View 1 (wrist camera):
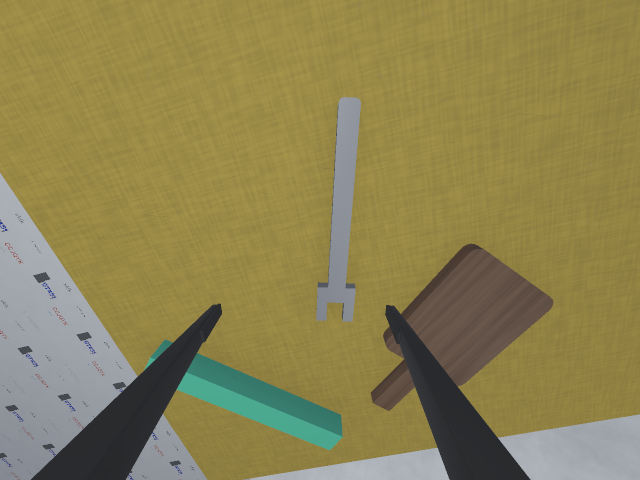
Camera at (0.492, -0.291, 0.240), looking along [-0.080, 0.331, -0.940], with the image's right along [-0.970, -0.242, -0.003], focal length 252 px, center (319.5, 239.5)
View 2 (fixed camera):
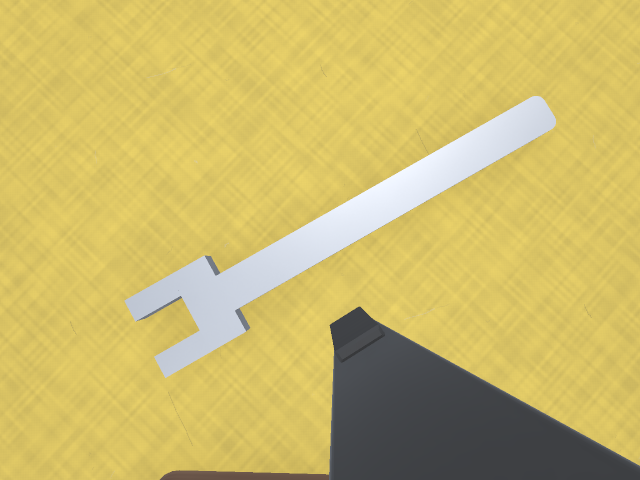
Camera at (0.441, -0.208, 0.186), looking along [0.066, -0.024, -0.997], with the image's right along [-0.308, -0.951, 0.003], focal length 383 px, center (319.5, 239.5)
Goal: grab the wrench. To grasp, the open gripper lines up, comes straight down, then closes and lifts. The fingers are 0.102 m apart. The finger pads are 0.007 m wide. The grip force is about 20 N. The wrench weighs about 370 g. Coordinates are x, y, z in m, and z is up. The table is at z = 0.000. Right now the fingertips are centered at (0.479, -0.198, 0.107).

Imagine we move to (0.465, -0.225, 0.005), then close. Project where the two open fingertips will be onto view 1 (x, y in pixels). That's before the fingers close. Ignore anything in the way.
(277, 226) and (382, 226)

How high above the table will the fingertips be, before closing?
0.005 m

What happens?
It's held firmly, and lifts cleanly.
